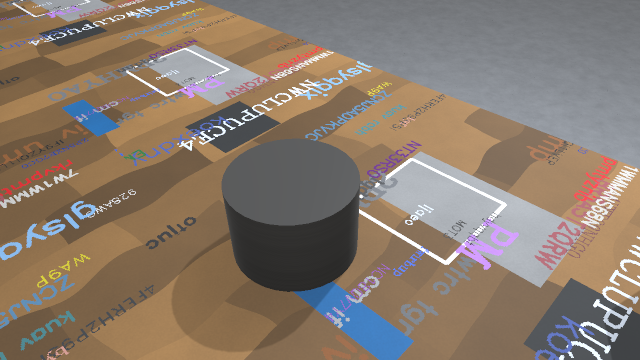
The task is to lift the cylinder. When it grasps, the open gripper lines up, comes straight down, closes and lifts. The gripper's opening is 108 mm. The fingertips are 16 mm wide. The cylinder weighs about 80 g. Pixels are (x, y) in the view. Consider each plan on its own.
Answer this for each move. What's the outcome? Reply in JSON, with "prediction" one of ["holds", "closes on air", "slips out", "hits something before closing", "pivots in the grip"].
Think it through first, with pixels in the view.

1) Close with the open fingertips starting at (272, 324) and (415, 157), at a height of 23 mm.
Way in: clear.
The fingers overlap it by 14 mm from their tips.
They meet a corner or a slope.
That's too steep for friction to hold.
Answer: {"prediction": "slips out"}

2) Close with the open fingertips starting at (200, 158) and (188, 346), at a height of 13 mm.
Way in: clear.
Between the pads: nothing. They close 6 mm to the side of it.
Answer: {"prediction": "closes on air"}

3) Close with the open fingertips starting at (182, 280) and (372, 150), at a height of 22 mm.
Way in: clear.
The fingers overlap it by 15 mm from their tips.
Width at the pads: 54 mm
Once gripped, the pads press on it head-on.
Weight: about 80 g
Center of mass: (293, 211), 1 mm horizontally from the middle of where it's gripped
The pads can hold that.
Answer: {"prediction": "holds"}
